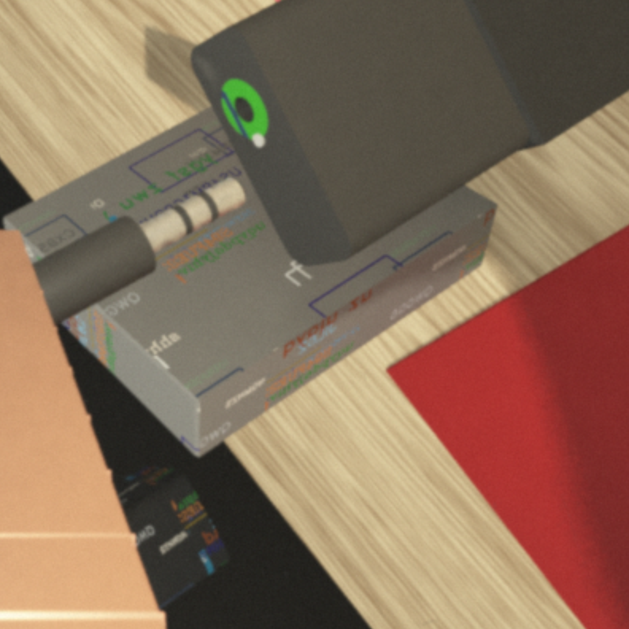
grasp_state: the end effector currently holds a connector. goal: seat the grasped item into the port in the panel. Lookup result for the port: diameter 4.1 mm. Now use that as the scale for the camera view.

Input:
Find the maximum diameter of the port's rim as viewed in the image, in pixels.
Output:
29
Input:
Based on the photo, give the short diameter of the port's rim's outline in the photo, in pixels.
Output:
16
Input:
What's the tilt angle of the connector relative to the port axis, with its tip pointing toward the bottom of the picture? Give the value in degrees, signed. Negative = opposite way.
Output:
+1
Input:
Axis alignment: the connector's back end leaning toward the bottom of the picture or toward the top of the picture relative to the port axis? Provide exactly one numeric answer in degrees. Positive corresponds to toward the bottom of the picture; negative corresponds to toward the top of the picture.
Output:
-1
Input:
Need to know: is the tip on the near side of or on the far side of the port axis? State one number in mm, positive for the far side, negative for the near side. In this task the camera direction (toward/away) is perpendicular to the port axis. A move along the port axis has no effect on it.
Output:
-24.3
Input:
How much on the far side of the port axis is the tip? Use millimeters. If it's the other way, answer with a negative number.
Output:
-24.3
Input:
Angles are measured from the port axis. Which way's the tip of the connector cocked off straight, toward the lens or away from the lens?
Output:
Toward
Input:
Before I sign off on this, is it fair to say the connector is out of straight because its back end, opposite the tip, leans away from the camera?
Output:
Yes
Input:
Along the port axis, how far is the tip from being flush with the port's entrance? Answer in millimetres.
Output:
22.2 mm
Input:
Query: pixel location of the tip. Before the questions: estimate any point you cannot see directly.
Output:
(238,189)
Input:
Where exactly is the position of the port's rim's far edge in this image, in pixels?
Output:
(237,113)
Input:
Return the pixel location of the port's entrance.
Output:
(244,109)
